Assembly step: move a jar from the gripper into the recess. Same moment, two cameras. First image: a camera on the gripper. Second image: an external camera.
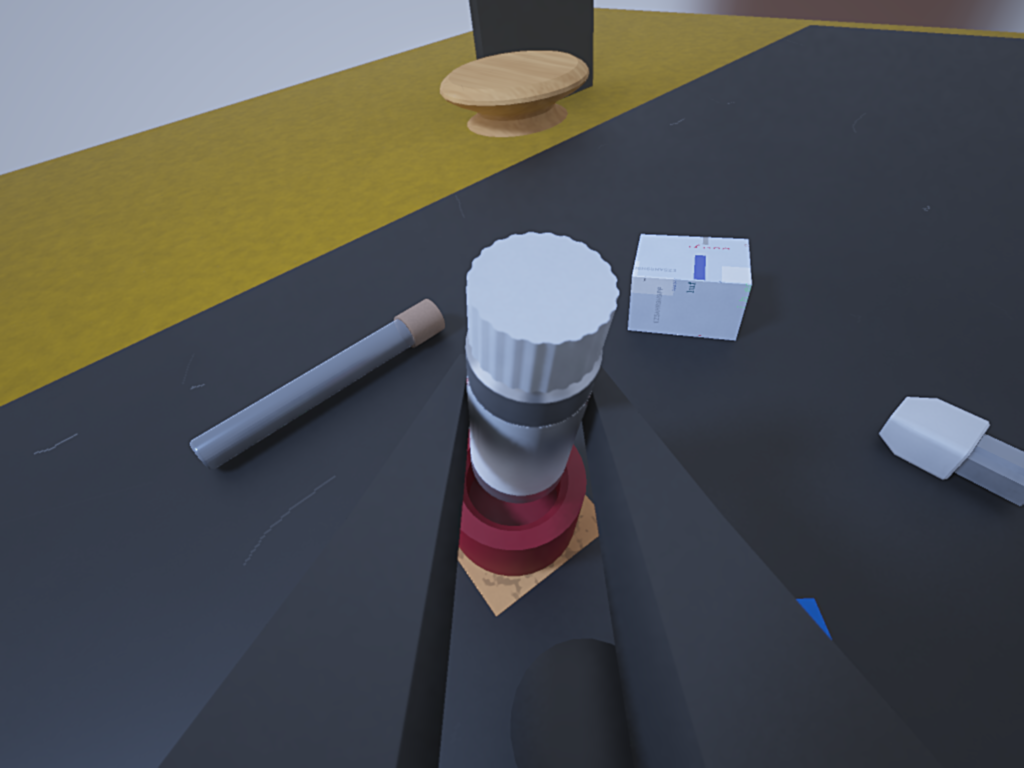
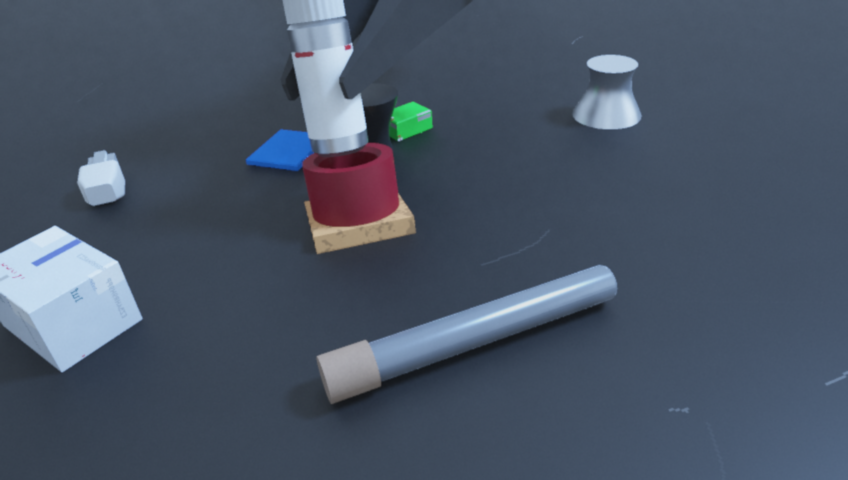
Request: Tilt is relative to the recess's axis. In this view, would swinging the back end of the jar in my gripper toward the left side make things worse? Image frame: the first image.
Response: No
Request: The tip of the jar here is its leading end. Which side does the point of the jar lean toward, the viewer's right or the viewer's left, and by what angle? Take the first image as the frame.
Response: The viewer's left, 3°
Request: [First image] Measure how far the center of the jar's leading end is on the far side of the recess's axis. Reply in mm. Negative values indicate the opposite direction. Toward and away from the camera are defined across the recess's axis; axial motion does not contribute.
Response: +2.4
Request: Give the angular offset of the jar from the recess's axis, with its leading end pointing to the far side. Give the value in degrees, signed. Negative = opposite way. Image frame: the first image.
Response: +3
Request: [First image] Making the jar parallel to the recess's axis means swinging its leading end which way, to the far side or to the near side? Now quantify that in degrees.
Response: Near side, 3°
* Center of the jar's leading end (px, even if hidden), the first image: (517, 461)
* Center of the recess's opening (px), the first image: (513, 476)
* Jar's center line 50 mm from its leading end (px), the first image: (535, 334)
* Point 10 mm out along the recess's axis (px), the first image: (513, 458)
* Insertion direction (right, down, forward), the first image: [0.00, 0.58, 0.81]
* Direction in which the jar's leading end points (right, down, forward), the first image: [-0.05, 0.54, 0.84]
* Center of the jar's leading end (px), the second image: (340, 150)
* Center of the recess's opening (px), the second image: (347, 156)
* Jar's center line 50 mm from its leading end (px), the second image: (316, 18)
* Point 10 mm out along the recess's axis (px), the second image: (343, 132)
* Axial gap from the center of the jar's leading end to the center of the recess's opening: 3.5 mm
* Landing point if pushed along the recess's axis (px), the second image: (342, 158)
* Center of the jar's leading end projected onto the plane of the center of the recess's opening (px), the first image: (517, 467)
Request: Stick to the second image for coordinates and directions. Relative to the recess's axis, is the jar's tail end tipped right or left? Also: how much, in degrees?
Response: Left, 1°
